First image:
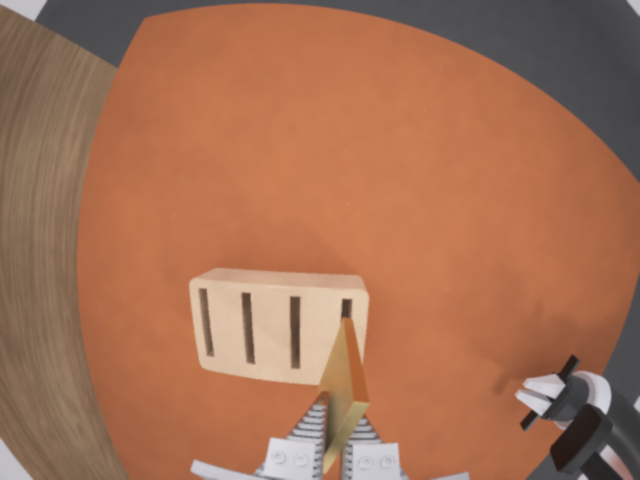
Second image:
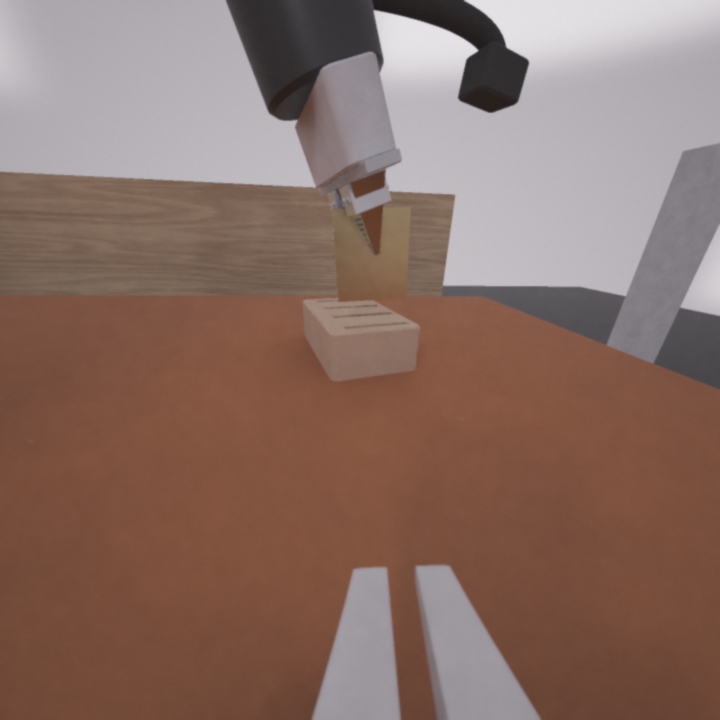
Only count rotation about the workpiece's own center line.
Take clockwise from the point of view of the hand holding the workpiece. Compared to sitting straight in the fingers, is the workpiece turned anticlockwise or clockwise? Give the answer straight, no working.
clockwise
